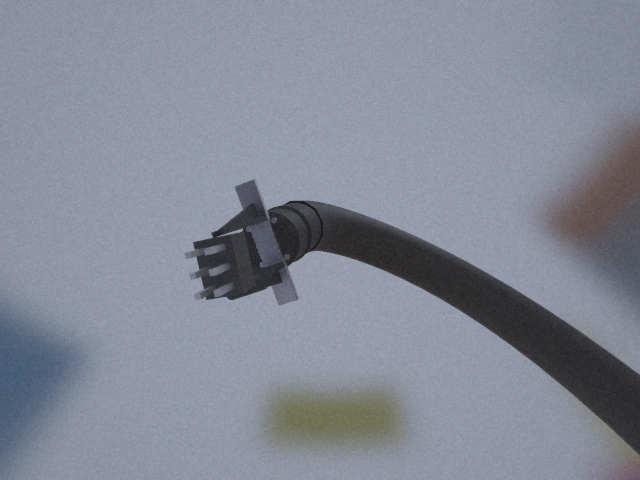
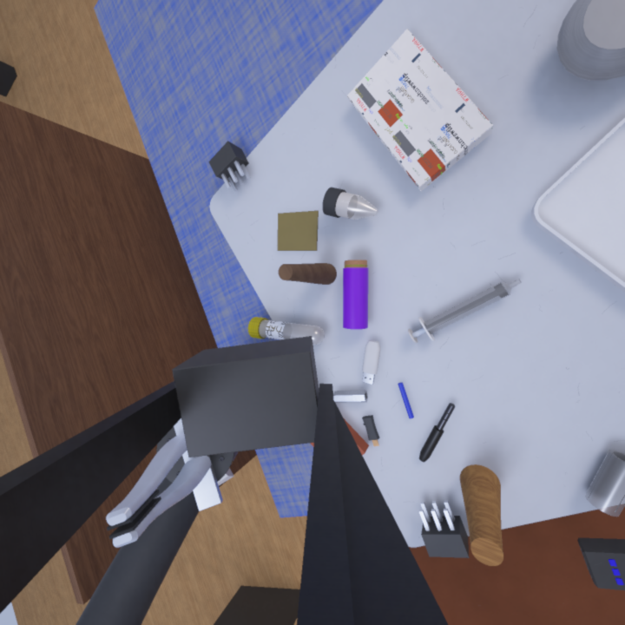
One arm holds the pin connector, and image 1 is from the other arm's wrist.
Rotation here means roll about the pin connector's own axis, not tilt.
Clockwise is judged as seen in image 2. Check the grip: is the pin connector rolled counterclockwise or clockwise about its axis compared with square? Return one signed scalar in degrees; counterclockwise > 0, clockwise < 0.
7
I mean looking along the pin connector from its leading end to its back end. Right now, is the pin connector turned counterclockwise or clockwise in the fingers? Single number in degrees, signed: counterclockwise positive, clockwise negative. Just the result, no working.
-7
